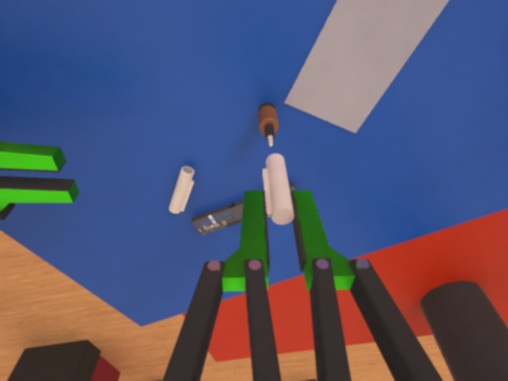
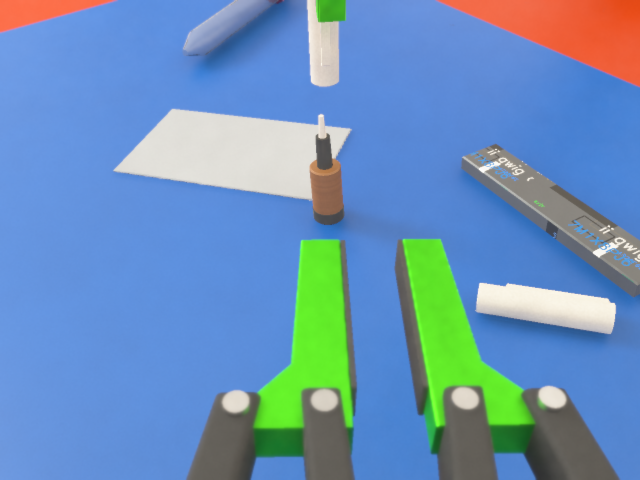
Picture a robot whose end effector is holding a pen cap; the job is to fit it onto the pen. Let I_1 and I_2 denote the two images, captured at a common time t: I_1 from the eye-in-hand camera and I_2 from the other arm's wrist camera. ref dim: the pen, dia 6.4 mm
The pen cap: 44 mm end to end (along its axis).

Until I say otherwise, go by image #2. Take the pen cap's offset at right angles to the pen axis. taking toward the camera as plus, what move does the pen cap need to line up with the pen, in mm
+1.8 mm
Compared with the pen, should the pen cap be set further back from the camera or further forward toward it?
Further forward
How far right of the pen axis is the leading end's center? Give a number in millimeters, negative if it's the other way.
+2.6
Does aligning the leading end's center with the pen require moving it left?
yes
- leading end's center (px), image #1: (275, 161)
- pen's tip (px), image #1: (270, 144)
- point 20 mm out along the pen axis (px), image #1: (273, 163)
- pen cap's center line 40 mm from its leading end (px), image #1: (281, 210)
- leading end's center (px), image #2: (325, 80)
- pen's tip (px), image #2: (320, 115)
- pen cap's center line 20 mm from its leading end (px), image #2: (323, 27)
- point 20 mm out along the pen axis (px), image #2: (317, 67)
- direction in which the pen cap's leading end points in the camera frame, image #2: [0.03, 0.77, 0.63]
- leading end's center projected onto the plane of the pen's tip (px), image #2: (327, 112)
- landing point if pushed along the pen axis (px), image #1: (273, 148)
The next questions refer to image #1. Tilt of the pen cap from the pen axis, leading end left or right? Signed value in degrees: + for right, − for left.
0
